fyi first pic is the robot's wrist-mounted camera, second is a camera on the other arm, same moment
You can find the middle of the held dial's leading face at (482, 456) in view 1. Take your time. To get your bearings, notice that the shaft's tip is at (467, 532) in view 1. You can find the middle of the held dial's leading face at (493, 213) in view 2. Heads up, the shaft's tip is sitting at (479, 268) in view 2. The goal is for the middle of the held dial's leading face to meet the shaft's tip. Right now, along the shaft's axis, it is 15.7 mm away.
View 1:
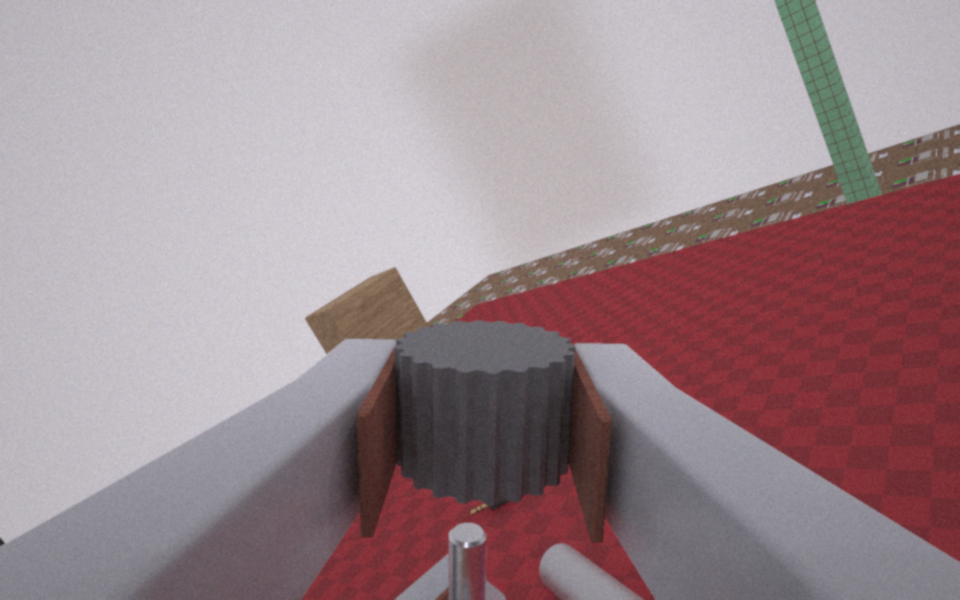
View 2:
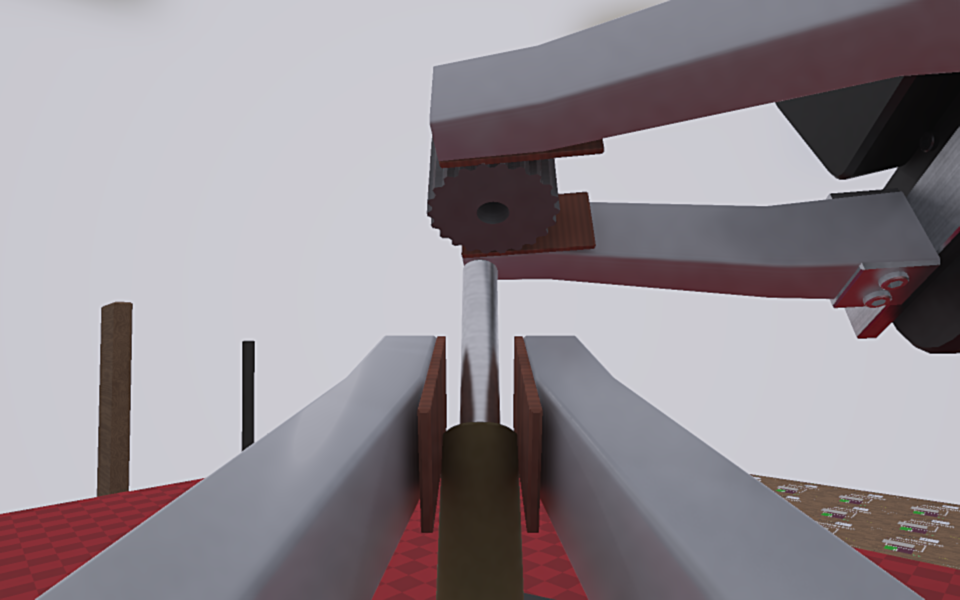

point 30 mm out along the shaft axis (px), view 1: (469, 367)
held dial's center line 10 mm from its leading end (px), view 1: (483, 398)
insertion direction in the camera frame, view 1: [-0.02, 0.98, 0.21]
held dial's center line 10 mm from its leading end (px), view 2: (492, 178)
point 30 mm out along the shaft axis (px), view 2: (479, 157)
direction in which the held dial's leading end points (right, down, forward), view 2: [0.00, 0.84, -0.54]
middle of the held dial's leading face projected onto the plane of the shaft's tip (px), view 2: (494, 274)
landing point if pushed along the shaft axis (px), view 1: (481, 541)
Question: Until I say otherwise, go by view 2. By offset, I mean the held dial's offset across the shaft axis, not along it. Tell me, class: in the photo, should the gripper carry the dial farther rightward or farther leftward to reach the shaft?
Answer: It should carry it farther leftward.
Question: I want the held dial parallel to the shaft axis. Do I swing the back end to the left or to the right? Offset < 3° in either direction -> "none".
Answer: none
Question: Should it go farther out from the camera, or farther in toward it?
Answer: Farther in toward the camera, 2.1 mm.
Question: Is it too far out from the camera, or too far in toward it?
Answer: Too far out from the camera, 2.1 mm.
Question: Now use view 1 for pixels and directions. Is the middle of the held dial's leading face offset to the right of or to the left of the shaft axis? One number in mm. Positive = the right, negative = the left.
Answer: 2.3
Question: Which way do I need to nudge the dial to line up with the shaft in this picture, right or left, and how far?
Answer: Left, 2.3 mm
